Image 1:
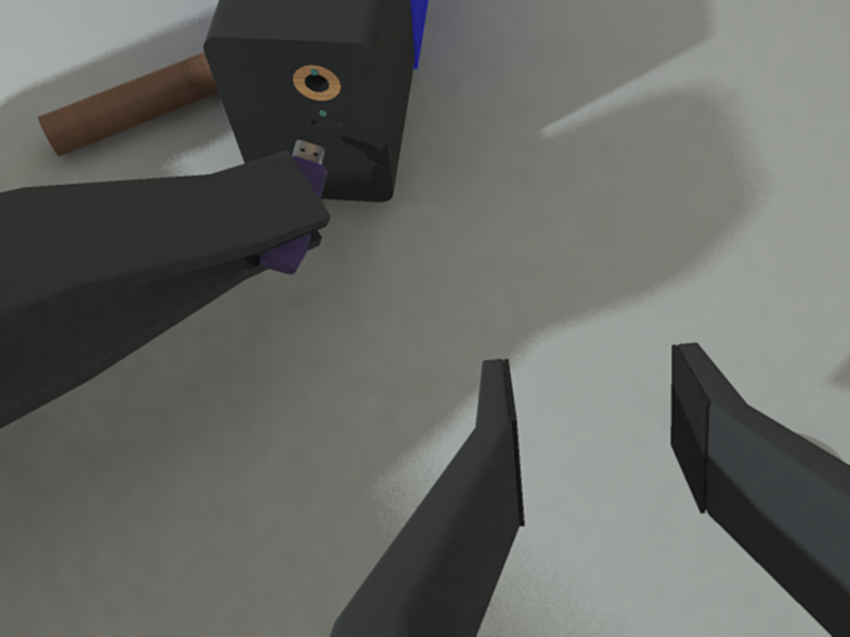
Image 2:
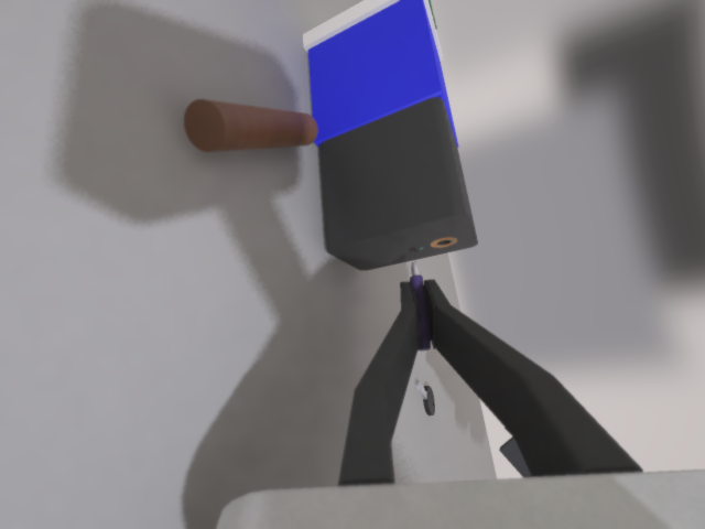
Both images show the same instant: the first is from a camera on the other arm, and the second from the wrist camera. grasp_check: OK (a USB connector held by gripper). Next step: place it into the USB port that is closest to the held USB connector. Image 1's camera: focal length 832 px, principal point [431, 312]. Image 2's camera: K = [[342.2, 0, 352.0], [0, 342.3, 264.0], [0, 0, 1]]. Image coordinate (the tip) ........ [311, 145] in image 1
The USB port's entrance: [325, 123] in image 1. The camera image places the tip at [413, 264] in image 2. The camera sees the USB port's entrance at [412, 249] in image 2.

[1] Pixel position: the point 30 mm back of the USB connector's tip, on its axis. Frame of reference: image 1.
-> [286, 234]

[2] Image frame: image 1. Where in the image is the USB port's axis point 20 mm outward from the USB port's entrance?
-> [313, 179]

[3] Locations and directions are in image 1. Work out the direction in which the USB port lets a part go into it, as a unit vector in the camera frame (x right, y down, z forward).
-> [0.11, -0.87, 0.49]

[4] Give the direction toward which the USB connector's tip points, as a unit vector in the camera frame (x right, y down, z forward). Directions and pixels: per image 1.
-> [0.14, -0.87, 0.48]

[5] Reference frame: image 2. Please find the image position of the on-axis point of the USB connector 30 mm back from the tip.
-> [421, 327]

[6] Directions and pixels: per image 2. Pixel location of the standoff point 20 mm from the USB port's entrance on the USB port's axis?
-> [418, 289]

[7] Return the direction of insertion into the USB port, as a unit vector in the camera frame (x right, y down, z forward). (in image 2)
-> [-0.09, -0.95, 0.31]

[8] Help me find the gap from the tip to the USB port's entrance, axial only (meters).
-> 0.0084 m

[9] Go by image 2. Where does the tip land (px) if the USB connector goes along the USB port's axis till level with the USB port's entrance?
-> [411, 248]

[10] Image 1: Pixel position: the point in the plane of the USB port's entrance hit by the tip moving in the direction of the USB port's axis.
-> [316, 122]

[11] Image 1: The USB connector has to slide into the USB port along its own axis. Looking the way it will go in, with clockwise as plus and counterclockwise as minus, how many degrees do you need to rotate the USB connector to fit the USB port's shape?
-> -21°

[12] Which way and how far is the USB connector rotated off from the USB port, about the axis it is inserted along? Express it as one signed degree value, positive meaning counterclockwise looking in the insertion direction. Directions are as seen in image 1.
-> -21°

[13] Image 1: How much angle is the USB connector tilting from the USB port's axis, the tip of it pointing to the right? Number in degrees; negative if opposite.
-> 2

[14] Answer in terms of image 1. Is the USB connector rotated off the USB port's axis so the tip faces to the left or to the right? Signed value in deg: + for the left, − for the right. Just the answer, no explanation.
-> -2

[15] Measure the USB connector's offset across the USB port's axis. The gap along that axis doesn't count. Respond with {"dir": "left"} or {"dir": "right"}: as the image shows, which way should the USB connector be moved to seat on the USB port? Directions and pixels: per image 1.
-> {"dir": "right"}
